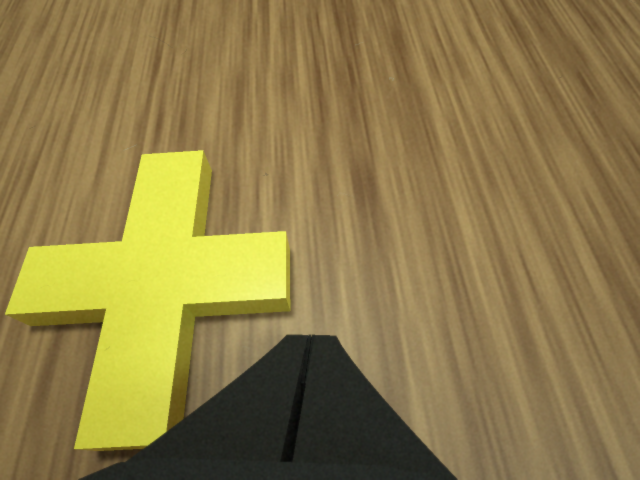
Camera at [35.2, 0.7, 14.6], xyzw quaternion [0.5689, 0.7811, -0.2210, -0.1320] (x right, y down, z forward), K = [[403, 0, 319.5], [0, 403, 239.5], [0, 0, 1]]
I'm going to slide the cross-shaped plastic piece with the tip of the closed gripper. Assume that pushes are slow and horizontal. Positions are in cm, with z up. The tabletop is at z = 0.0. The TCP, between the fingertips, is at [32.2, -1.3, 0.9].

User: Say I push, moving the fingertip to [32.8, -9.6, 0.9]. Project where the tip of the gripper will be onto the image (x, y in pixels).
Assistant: [95, 297]

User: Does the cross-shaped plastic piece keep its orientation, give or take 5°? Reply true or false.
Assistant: false
